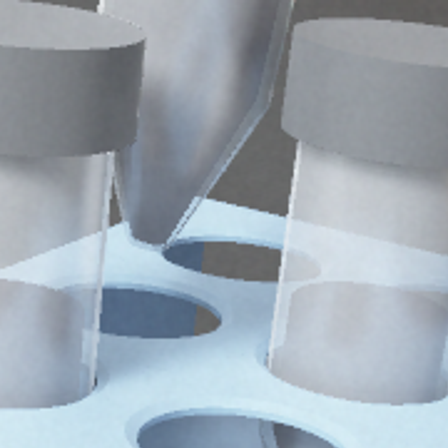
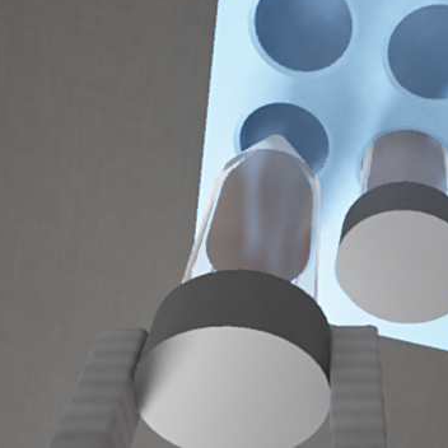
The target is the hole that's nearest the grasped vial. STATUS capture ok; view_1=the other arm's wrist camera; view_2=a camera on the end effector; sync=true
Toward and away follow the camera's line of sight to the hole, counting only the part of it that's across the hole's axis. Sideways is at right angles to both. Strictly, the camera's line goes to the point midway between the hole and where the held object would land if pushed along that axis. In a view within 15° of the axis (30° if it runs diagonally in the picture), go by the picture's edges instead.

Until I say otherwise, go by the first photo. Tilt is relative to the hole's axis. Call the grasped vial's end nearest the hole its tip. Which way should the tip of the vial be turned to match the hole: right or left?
Right
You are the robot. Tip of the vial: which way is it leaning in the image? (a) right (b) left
b
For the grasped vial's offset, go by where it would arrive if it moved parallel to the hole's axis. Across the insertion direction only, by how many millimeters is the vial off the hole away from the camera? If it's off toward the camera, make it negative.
+4.4 mm
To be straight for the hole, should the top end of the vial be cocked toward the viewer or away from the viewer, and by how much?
Away from the viewer, 6°
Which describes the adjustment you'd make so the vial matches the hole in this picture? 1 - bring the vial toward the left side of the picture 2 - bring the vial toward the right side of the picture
1
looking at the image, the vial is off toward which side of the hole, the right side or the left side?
the right side
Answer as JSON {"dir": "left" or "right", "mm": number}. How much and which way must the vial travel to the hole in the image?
{"dir": "left", "mm": 1.3}
